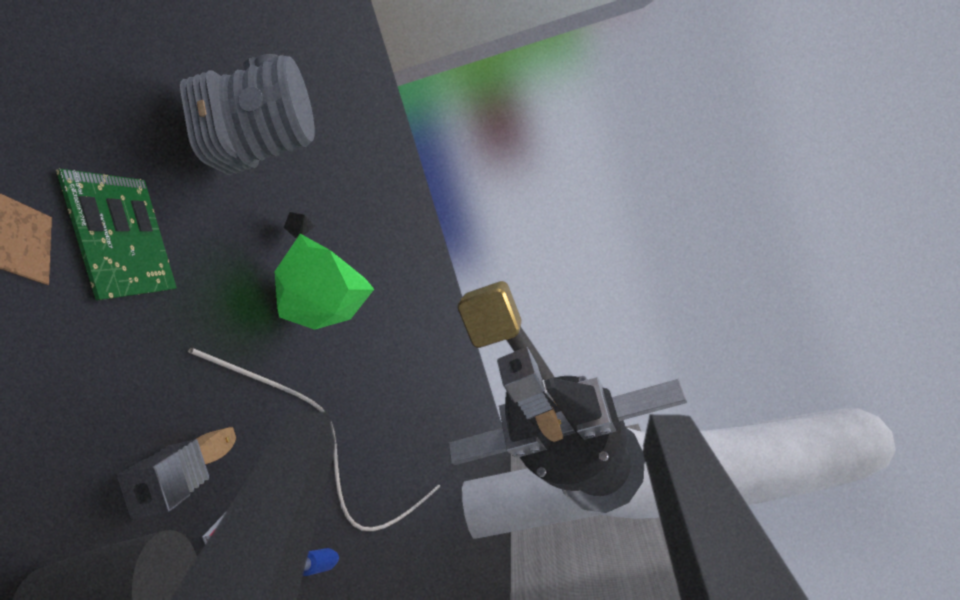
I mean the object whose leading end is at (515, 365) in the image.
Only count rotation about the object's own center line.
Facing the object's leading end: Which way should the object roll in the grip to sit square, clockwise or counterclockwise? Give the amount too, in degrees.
7° clockwise
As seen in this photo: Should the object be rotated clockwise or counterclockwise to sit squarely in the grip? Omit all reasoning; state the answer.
Clockwise
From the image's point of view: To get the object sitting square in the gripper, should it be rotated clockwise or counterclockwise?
Clockwise
